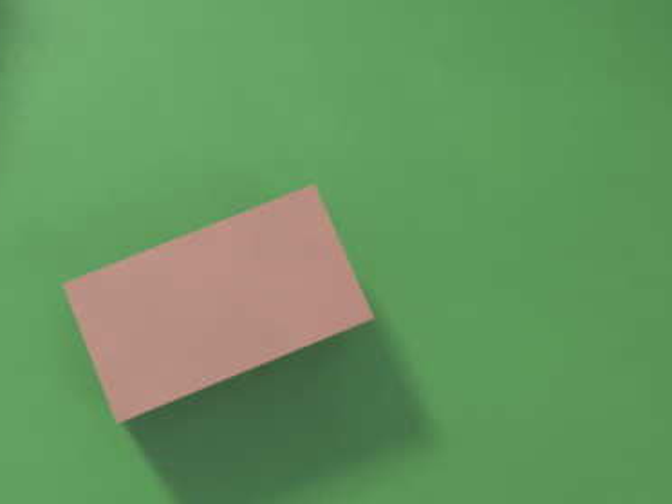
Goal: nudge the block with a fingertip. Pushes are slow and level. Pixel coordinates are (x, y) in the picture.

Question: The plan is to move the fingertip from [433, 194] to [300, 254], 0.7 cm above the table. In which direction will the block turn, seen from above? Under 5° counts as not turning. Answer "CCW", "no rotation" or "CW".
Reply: no rotation
